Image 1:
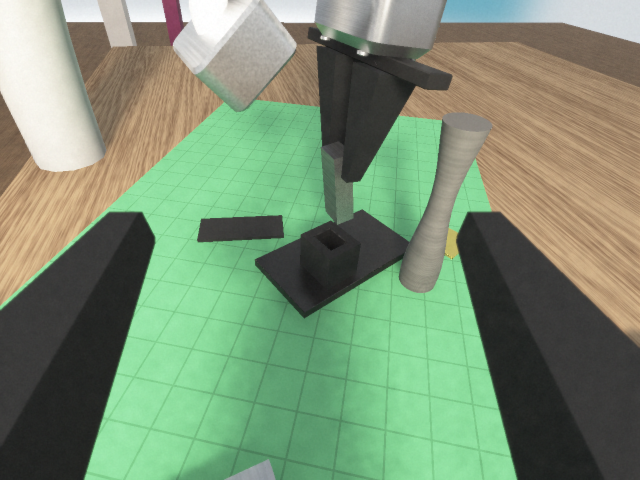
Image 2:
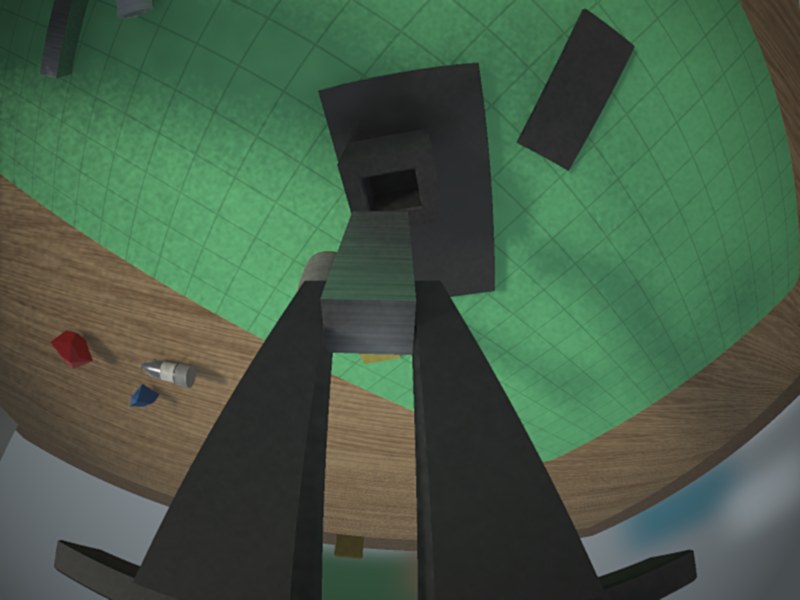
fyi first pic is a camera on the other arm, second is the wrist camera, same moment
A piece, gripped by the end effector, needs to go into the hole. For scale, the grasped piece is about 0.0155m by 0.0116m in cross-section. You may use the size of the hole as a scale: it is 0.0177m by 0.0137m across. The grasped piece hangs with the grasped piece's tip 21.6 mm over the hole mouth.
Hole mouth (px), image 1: x=330, y=238
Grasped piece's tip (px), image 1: x=339, y=214
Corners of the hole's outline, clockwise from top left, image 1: x=314, y=235, x=329, y=228, x=346, y=241, x=331, y=250
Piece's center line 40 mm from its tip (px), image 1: x=336, y=159
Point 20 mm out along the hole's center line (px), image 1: x=332, y=215
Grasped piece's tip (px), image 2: x=380, y=230
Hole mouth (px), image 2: x=392, y=192
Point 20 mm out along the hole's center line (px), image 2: x=391, y=219
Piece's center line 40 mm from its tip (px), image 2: x=370, y=309
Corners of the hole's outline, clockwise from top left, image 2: x=361, y=178, x=415, y=169, x=421, y=206, x=371, y=215
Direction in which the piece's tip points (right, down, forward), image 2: [0.03, -0.56, 0.83]
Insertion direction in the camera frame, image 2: [0.03, -0.66, 0.75]
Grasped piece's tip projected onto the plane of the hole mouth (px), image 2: x=382, y=200
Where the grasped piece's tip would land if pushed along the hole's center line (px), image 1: x=336, y=240
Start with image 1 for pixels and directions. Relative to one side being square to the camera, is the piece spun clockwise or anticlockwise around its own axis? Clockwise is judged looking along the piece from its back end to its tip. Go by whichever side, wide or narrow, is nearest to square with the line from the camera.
Anticlockwise
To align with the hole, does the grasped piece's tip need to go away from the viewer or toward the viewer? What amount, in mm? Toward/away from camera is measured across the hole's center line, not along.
Away, 1.2 mm
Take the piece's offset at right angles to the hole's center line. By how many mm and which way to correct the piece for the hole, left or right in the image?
4.2 mm left
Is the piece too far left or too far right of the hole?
right
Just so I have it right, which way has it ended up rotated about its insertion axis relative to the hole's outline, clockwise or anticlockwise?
Clockwise
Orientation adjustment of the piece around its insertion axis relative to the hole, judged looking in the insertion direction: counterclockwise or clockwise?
counterclockwise
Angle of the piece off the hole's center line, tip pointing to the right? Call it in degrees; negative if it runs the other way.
6
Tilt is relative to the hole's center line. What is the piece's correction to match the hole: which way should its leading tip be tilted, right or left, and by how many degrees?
Left, 6 degrees
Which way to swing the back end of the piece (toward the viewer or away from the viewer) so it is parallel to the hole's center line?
Away
